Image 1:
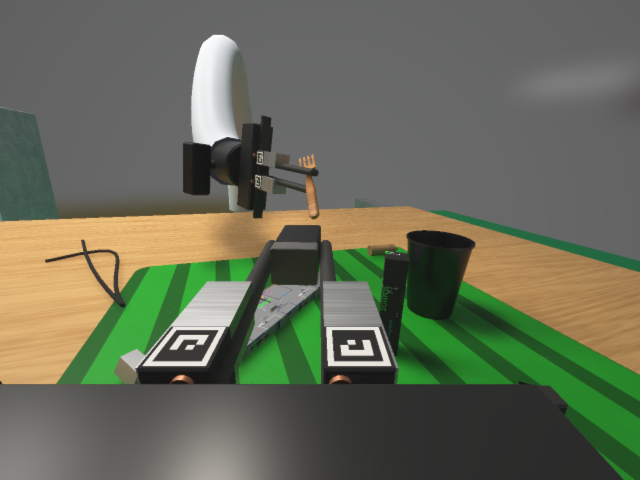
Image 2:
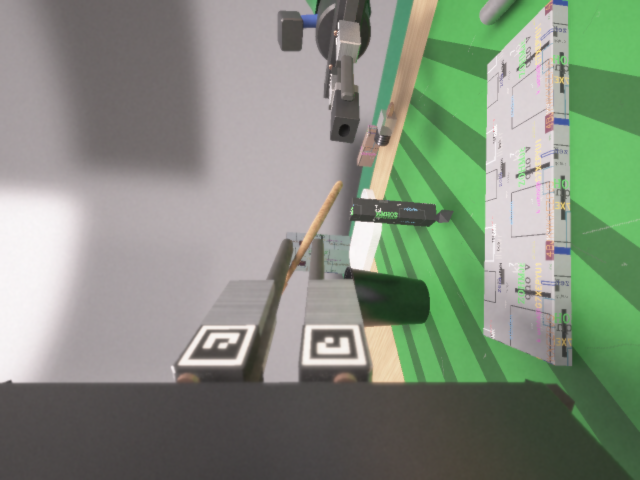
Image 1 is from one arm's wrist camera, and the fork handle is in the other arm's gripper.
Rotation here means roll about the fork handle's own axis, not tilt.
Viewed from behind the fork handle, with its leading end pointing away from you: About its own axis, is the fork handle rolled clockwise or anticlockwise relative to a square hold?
clockwise

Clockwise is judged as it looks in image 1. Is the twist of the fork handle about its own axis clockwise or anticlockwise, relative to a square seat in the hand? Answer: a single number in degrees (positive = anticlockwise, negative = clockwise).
27

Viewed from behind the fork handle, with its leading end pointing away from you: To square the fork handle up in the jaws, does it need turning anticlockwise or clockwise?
anticlockwise

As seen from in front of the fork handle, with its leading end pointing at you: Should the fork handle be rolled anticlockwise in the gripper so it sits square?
no
